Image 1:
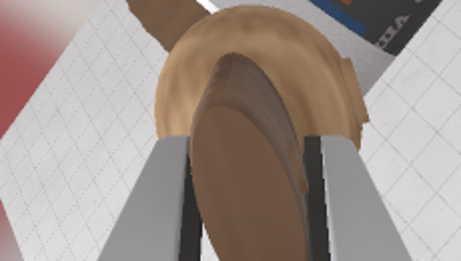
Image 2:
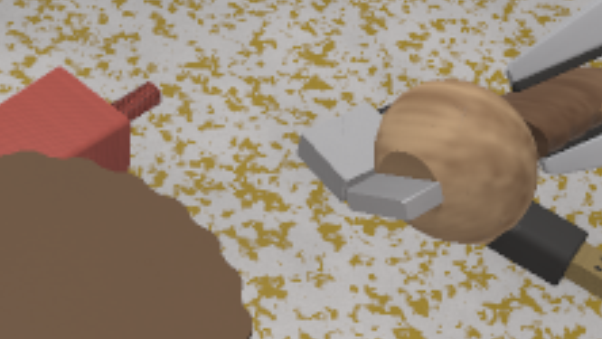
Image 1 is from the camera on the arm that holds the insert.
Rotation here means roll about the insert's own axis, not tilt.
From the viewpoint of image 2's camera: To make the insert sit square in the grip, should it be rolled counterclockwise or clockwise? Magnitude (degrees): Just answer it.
18 degrees counterclockwise
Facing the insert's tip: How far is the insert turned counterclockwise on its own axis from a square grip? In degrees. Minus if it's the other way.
-18
